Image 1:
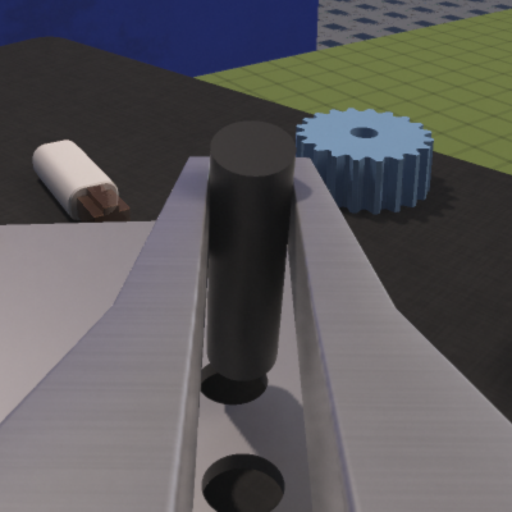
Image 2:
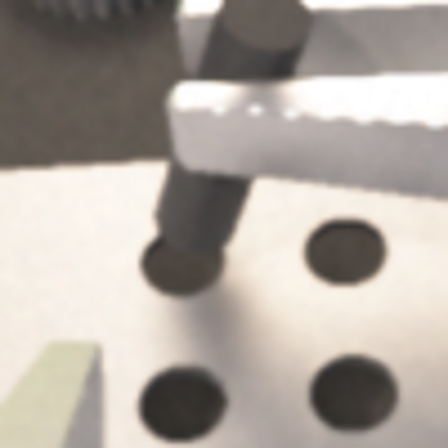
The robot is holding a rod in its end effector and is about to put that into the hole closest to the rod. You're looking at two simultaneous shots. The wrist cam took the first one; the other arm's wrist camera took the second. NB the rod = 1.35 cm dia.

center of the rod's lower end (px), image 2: (195, 219)
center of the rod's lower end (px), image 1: (242, 349)
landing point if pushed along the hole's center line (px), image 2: (200, 252)
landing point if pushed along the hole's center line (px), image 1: (241, 389)
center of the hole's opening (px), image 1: (232, 380)

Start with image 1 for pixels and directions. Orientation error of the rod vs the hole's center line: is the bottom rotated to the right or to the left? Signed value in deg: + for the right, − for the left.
-1

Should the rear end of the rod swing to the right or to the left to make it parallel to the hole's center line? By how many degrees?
left, 1°

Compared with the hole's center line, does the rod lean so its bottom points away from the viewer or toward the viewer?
away

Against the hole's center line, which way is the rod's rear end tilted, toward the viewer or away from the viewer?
toward

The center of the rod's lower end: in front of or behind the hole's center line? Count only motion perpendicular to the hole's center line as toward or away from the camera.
in front

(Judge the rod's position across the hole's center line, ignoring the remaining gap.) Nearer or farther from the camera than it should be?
nearer
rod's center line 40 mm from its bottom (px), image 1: (250, 193)
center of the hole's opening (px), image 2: (182, 261)
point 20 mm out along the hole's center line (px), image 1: (233, 291)
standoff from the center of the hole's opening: 9.1 mm

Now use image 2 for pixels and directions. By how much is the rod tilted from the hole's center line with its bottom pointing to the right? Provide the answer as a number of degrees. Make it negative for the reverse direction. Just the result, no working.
-16

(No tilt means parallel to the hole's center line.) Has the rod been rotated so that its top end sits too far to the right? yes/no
yes

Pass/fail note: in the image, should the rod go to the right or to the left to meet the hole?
To the left
